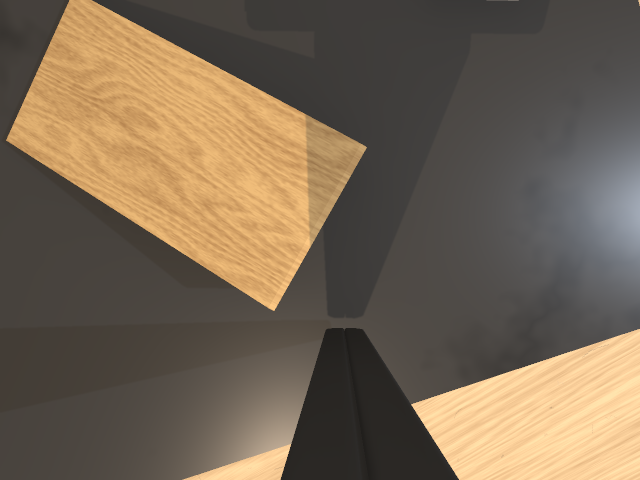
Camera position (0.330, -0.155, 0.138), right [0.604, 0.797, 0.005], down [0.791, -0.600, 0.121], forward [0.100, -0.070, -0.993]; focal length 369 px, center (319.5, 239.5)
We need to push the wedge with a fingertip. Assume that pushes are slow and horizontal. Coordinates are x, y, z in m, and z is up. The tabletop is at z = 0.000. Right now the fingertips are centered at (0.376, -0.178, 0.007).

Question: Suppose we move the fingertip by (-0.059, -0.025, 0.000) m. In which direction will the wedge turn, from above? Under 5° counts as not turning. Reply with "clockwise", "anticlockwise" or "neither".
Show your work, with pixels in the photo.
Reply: The push goes from (344, 334) to (189, 248).
In the photo, it goes mostly left.
The center of mass is at (215, 167).
The push's line passes below the center of mass.
Pushing left, below the center of mass, turns it clockwise.
Answer: clockwise
